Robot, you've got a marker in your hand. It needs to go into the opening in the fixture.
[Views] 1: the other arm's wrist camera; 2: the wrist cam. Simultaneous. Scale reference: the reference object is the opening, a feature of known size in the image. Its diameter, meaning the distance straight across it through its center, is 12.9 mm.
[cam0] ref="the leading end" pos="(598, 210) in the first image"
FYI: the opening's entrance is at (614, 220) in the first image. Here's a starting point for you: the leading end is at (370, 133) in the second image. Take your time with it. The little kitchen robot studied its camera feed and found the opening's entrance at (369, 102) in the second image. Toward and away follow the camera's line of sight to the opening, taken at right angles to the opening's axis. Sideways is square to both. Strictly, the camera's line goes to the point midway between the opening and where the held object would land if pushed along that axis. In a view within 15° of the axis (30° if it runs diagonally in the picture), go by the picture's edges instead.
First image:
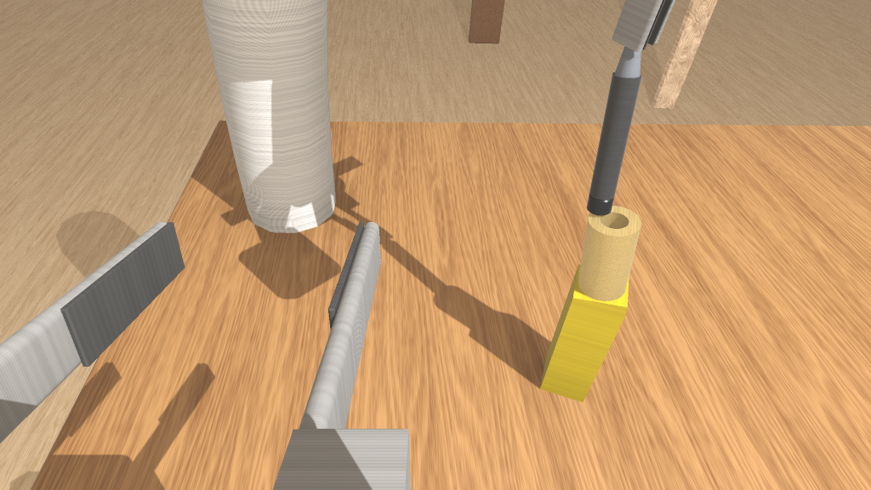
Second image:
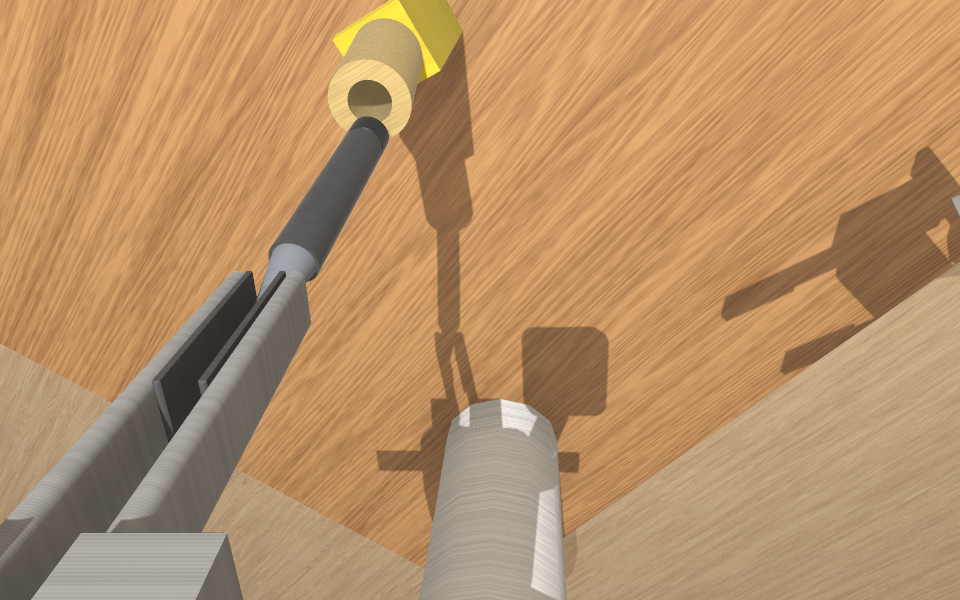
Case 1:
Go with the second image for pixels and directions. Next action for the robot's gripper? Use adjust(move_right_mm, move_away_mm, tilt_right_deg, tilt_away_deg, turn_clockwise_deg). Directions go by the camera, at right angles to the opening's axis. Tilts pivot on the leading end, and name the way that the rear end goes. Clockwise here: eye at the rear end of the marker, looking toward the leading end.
adjust(-3.2, -8.6, 6, -5, 0)

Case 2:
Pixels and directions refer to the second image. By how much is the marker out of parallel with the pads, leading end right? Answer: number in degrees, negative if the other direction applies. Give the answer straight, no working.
7
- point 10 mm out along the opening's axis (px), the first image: (617, 203)
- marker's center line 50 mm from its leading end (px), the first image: (619, 108)
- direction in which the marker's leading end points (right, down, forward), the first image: [0.00, 0.83, 0.56]
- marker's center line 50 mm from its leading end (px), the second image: (315, 226)
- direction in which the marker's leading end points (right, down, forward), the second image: [0.13, -0.64, 0.76]
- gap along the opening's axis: 0.8 mm
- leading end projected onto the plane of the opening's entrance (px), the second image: (371, 132)
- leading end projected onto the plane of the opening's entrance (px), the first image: (598, 212)

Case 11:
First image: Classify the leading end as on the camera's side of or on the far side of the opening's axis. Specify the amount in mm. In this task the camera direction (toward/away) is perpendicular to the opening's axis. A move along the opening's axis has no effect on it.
far side, 4.7 mm

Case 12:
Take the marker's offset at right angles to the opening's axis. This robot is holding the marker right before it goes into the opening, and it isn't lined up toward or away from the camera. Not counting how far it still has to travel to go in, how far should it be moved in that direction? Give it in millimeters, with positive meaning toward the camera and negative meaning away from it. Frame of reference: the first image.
+4.7 mm
